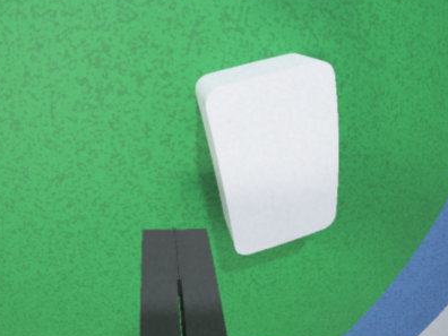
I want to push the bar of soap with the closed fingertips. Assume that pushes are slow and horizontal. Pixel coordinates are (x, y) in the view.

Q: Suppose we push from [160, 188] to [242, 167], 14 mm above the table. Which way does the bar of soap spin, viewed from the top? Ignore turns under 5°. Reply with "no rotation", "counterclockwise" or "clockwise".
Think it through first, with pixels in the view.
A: In the view, it goes mostly right.
The center of mass is at [274, 158].
The push's line passes through the center of mass.
Pushing right, through the center of mass, slides it with almost no turn.
Answer: no rotation
